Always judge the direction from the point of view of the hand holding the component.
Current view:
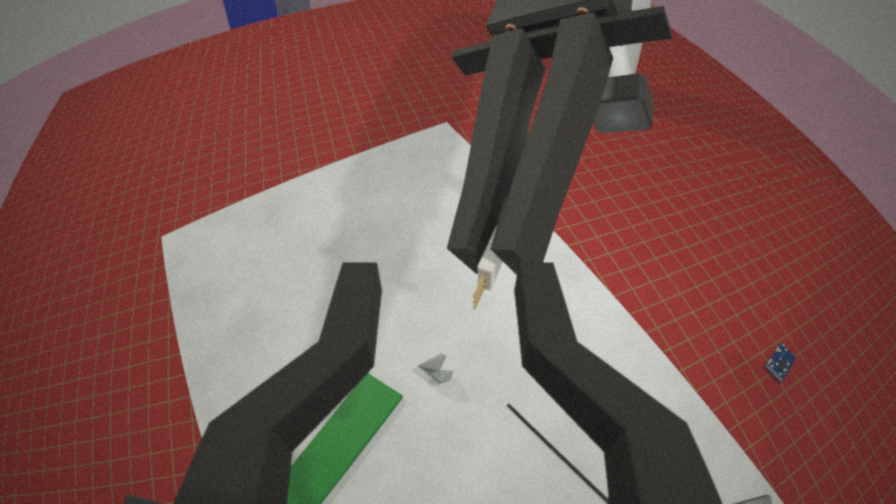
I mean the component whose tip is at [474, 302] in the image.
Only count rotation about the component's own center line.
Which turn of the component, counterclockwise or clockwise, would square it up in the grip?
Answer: clockwise
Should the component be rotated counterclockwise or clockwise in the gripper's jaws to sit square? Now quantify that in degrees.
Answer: 27 deg clockwise
